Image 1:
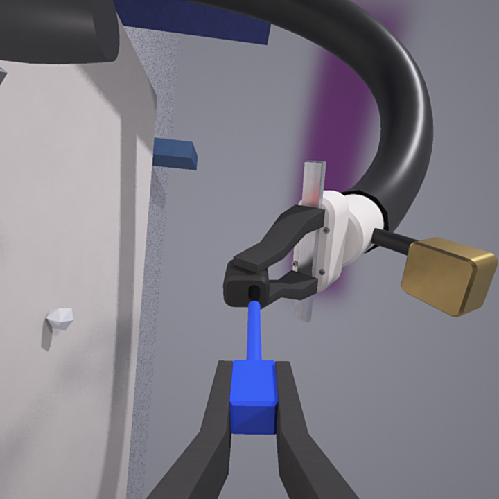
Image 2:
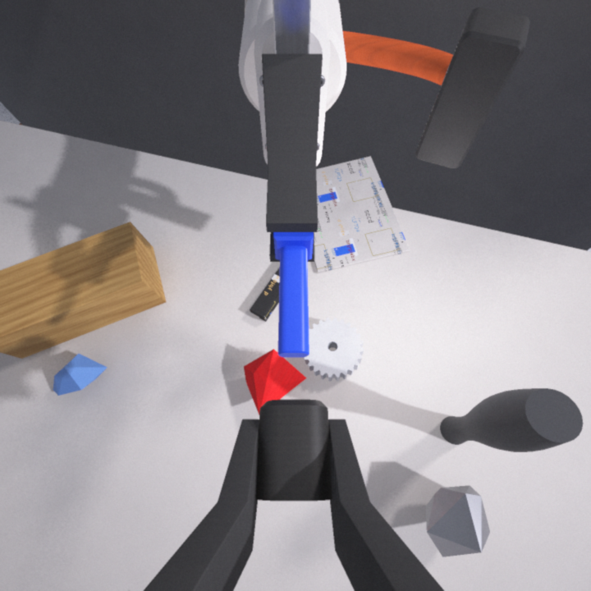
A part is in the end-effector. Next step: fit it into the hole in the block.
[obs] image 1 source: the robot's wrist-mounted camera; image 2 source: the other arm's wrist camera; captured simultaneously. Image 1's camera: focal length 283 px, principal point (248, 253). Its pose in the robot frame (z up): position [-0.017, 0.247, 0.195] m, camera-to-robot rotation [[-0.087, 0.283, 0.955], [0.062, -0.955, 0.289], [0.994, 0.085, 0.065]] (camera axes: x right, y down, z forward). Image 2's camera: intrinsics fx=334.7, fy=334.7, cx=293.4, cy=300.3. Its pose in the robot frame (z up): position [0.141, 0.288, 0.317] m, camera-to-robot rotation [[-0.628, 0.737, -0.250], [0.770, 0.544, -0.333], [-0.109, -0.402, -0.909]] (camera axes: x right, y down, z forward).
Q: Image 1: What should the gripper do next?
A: It's lined up and straight, so guide it straight in.
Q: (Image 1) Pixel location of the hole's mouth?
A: (254, 293)
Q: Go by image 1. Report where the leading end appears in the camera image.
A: (254, 309)
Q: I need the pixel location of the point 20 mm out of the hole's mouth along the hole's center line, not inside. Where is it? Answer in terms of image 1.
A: (254, 314)
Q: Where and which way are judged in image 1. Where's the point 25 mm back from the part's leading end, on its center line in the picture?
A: (254, 342)
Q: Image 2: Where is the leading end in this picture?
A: (293, 355)
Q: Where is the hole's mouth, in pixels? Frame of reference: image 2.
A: (293, 403)
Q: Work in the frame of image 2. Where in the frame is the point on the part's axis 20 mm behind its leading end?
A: (293, 300)
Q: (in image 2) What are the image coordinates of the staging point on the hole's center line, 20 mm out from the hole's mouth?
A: (293, 341)
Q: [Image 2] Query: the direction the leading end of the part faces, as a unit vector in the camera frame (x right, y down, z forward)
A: [0.00, 0.89, -0.45]
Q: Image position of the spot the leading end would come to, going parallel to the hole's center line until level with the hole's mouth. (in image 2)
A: (293, 403)
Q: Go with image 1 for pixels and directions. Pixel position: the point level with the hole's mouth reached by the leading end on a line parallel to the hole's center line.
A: (254, 293)
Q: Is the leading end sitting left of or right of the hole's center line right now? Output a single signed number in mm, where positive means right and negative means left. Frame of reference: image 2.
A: 0.0
